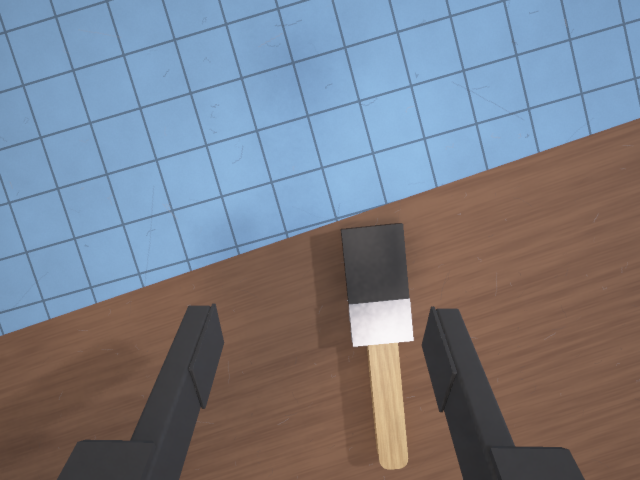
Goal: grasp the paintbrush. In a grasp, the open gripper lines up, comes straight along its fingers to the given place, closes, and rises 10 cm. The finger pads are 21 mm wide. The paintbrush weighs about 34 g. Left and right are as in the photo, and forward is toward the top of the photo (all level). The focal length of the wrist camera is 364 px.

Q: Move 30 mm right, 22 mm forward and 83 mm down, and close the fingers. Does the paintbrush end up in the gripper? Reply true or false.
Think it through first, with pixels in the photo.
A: Open fingertips: (309, 244) and (437, 245)
Their height above the table: 12 mm
Way in: clear.
The fingers overlap it by 6 mm from their tips.
Width at the pads: 37 mm
Once gripped, the pads press on it about 10° from head-on.
Weight: about 34 g
Center of mass: (380, 332)
The pads can hold that.
Answer: true

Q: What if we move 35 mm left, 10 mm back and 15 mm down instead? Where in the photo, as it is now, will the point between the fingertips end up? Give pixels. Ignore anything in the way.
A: (237, 337)

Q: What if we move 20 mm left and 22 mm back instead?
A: (269, 382)

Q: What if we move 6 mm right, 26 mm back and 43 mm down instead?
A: (335, 347)

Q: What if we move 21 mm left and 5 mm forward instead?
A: (265, 310)
